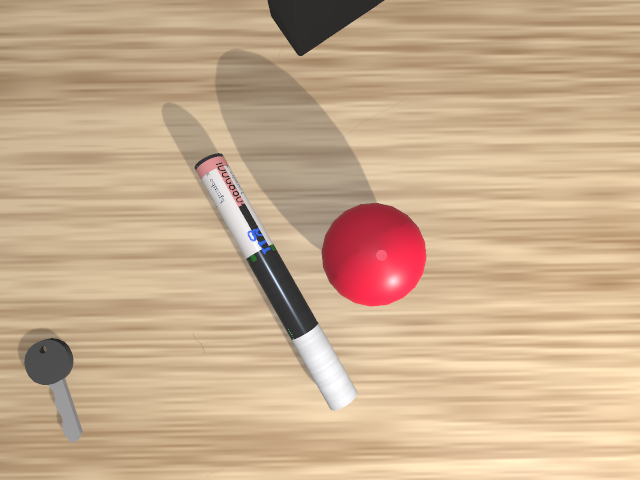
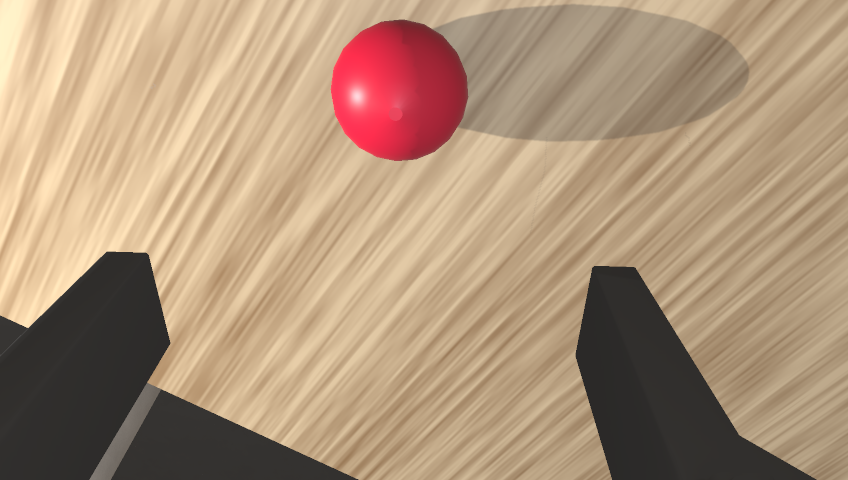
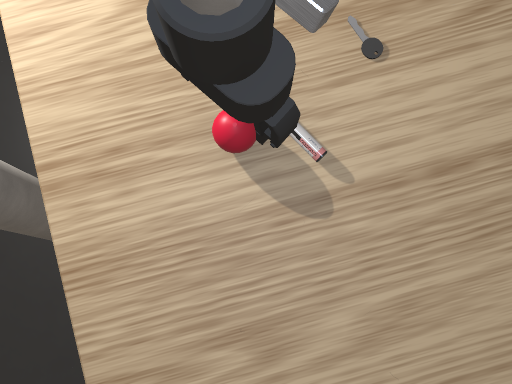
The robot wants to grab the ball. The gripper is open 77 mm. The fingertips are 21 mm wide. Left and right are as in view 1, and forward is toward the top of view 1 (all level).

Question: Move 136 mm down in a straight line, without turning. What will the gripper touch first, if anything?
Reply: Nothing
